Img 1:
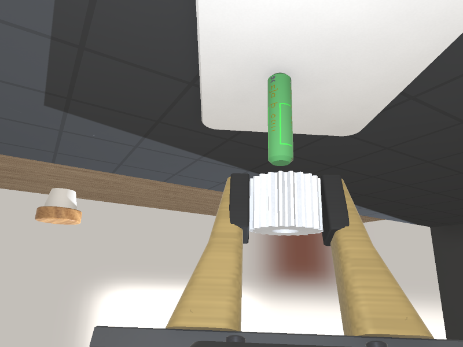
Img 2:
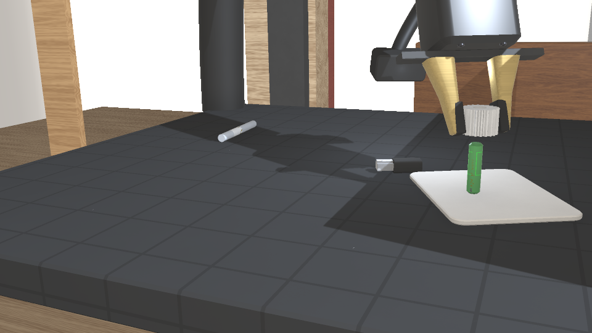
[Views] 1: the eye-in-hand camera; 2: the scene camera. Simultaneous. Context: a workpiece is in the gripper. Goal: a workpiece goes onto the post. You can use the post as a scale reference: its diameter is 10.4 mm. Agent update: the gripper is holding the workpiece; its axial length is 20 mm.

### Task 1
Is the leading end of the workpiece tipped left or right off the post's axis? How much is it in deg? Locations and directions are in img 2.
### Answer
0 degrees
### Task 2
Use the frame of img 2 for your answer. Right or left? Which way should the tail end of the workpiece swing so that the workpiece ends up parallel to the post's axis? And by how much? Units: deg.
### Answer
0 degrees
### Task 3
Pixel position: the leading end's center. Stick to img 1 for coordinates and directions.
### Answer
(284, 181)
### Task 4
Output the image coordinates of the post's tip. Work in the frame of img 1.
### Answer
(280, 163)
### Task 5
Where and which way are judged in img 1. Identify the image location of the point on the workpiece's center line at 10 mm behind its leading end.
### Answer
(284, 205)
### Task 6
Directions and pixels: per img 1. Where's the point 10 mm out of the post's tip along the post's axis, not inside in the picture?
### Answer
(281, 186)
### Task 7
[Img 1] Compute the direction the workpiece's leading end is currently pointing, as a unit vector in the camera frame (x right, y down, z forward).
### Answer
[0.03, -0.95, 0.30]
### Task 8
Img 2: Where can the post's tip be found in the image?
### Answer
(476, 142)
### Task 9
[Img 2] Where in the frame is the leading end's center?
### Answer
(478, 133)
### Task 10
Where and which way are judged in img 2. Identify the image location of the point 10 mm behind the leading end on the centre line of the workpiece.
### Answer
(479, 120)
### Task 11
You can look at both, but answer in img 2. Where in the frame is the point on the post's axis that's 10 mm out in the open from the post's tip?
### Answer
(476, 130)
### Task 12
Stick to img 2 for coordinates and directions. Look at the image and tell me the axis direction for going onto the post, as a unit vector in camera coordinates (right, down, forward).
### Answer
[0.02, 0.97, 0.25]
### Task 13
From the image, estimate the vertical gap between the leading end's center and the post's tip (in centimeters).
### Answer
0.8
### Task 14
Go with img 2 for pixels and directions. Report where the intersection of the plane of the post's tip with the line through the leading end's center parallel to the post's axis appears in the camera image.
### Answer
(477, 142)
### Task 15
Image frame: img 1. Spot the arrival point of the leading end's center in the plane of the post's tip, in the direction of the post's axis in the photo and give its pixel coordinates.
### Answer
(284, 163)
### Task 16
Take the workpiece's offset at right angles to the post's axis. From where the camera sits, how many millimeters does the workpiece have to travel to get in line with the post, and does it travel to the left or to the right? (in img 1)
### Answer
1 mm, to the left
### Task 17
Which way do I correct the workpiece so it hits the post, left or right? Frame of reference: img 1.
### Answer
left
